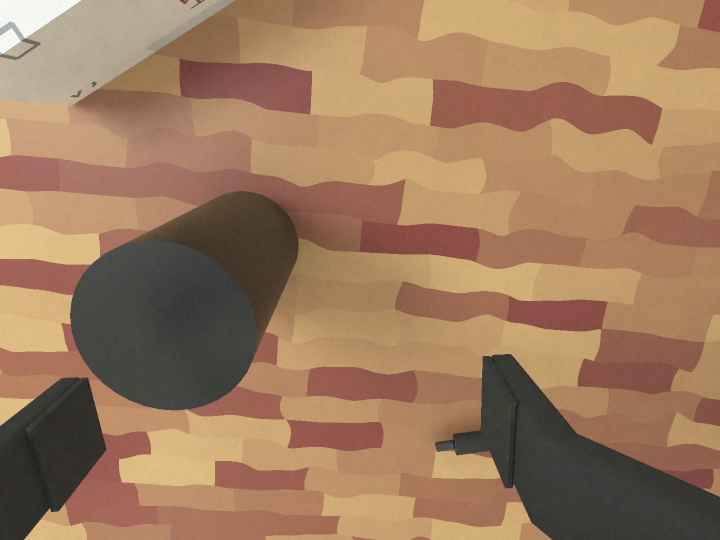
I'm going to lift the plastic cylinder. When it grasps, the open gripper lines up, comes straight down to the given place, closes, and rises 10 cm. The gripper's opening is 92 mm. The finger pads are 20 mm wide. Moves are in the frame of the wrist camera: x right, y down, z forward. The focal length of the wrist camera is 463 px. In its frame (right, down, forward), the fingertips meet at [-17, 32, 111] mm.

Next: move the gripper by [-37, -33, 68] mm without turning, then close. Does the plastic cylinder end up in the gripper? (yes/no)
yes

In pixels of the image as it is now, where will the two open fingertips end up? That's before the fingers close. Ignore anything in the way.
[101, 273] and [338, 260]

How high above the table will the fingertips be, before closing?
59 mm
